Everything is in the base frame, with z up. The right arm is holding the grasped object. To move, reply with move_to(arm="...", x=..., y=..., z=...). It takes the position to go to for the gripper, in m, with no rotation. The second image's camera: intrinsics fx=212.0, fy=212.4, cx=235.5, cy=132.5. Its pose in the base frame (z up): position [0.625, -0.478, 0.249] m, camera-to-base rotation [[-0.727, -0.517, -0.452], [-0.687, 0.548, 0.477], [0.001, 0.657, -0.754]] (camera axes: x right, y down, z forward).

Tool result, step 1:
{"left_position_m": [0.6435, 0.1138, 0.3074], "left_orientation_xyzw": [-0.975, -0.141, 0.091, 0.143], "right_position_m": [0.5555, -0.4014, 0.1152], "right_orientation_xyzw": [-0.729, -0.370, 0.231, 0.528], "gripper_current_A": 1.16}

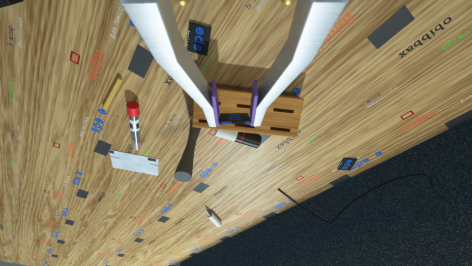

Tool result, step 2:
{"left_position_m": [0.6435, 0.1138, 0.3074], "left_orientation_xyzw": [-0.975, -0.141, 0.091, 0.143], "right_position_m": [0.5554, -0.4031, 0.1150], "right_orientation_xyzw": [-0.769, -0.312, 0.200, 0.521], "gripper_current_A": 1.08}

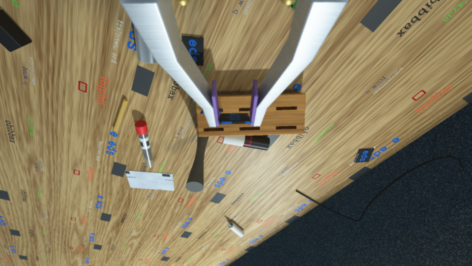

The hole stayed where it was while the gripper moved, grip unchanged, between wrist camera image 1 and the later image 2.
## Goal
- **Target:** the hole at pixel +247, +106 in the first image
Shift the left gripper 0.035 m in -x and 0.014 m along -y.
move_to(arm="left", x=0.6085, y=0.0998, z=0.3074)
